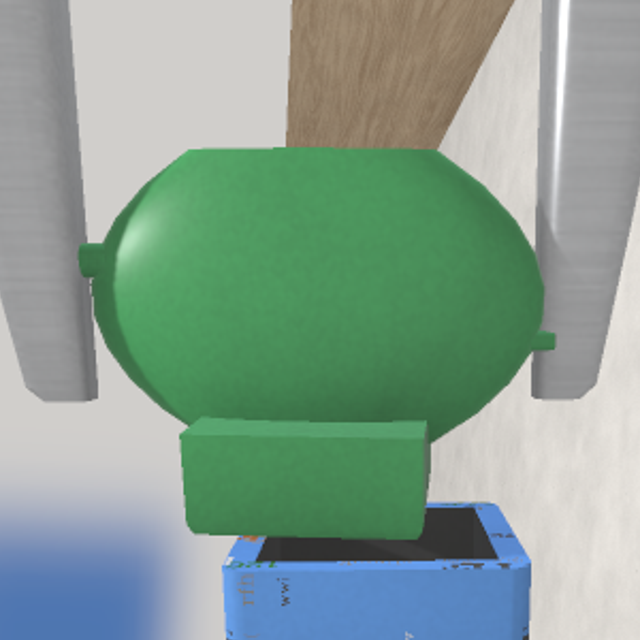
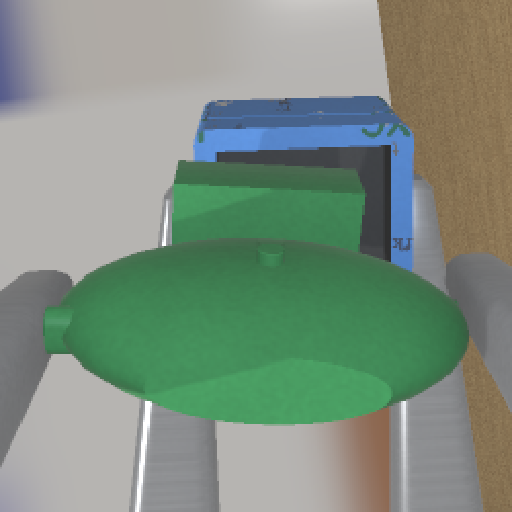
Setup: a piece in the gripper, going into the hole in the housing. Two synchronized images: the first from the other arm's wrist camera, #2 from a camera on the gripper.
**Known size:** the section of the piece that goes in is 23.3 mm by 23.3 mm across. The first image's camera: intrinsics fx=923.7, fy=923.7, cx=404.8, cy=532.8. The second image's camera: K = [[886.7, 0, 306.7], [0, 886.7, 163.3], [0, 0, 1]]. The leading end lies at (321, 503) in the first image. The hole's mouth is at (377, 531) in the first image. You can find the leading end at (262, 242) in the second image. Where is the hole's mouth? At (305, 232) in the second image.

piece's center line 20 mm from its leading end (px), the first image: (316, 318)
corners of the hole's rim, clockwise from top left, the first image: (279, 508), (474, 507), (499, 559), (254, 562)
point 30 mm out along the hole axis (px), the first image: (374, 249)
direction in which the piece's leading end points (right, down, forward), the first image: [0.00, 0.94, 0.33]
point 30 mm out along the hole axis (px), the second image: (322, 319)
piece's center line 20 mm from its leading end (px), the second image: (266, 313)
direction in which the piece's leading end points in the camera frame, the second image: [-0.07, -0.32, 0.94]
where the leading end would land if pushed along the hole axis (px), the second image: (262, 234)
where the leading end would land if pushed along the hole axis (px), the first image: (322, 532)
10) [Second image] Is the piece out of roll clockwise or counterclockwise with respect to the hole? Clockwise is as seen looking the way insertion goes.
clockwise
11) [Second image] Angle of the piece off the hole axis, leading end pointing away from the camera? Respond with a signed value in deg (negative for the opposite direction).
-5
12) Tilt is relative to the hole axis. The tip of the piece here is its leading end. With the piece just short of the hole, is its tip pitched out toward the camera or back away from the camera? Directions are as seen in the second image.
Out toward the camera
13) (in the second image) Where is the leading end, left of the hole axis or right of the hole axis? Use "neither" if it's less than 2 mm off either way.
left
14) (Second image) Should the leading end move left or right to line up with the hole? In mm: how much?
6.1 mm right
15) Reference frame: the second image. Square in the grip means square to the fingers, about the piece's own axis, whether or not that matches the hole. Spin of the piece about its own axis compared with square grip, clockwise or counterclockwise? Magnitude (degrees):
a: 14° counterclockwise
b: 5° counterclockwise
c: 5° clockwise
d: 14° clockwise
c
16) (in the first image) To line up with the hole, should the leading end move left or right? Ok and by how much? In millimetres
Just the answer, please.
6.1 mm right
